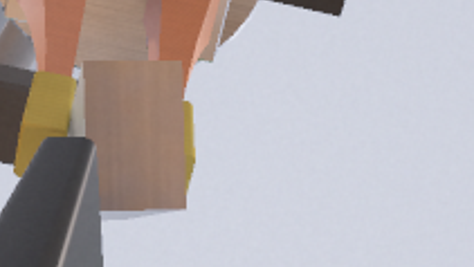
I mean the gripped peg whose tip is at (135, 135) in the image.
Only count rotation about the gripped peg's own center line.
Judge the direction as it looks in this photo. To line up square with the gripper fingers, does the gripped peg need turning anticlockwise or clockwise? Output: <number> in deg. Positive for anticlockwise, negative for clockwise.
-12

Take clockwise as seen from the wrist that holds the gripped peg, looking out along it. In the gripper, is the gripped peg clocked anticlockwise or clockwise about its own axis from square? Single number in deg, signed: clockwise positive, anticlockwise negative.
12
